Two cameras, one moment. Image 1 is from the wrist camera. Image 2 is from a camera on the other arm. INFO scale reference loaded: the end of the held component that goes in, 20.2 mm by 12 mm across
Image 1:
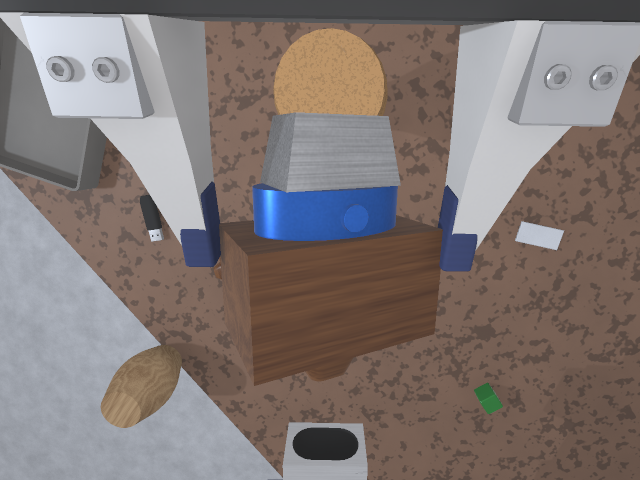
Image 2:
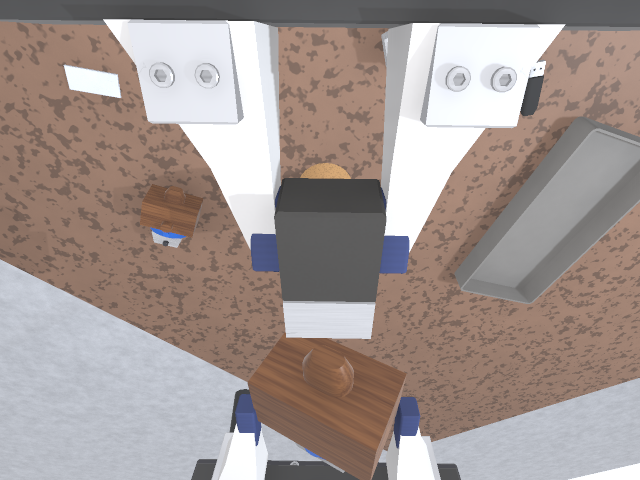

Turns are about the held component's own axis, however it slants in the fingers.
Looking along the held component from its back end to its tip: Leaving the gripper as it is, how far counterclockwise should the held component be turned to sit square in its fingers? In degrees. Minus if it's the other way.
-27

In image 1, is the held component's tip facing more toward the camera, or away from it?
away

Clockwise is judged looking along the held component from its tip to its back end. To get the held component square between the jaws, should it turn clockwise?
no

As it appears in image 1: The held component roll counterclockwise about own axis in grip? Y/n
yes

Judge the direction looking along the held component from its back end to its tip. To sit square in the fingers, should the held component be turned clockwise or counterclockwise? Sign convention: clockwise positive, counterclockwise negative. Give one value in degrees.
+27
